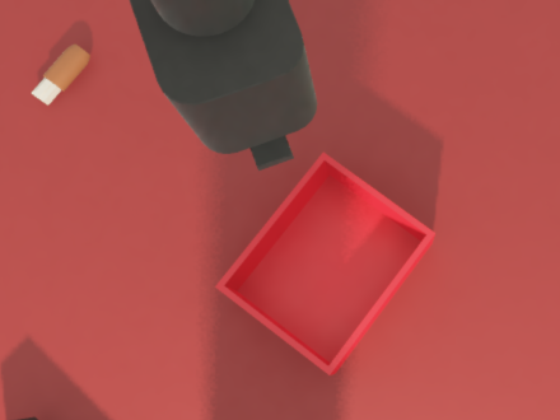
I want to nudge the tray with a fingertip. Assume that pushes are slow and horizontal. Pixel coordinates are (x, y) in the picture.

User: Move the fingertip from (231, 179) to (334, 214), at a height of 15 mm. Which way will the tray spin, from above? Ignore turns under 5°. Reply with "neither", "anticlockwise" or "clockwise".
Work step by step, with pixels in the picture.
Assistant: In the picture, it goes mostly right.
The center of mass is at (330, 265).
The push's line passes above the center of mass.
Pushing right, above the center of mass, turns it clockwise.
Answer: clockwise
